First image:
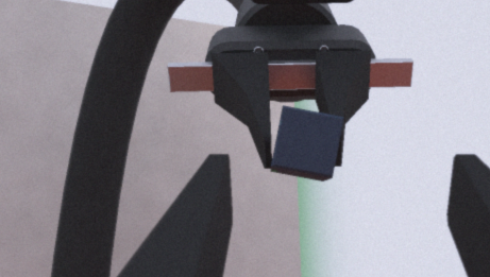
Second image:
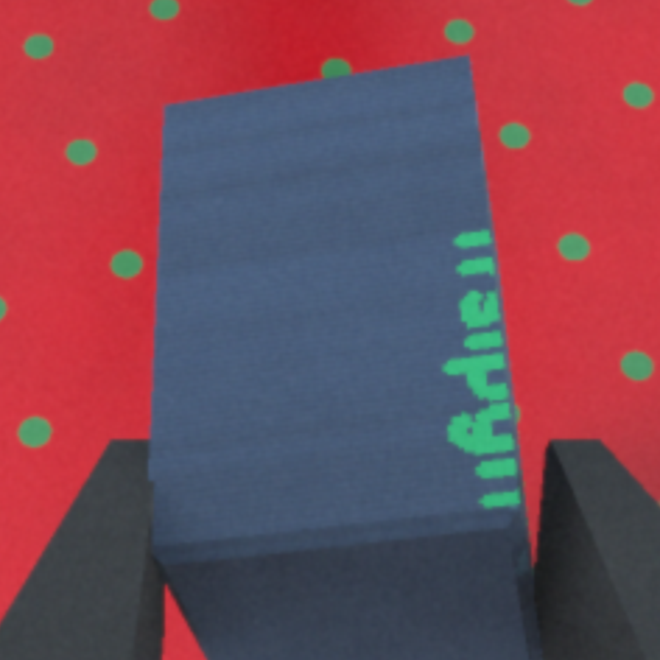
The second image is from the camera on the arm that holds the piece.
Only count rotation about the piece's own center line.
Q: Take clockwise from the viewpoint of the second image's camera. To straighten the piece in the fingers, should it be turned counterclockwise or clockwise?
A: clockwise
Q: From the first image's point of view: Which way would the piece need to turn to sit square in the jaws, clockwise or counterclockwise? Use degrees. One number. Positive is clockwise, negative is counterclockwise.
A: -12
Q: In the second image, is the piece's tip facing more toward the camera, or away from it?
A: away
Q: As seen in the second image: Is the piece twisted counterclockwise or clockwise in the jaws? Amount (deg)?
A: counterclockwise, 12°
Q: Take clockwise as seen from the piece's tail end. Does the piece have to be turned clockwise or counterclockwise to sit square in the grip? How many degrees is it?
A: clockwise, 12°
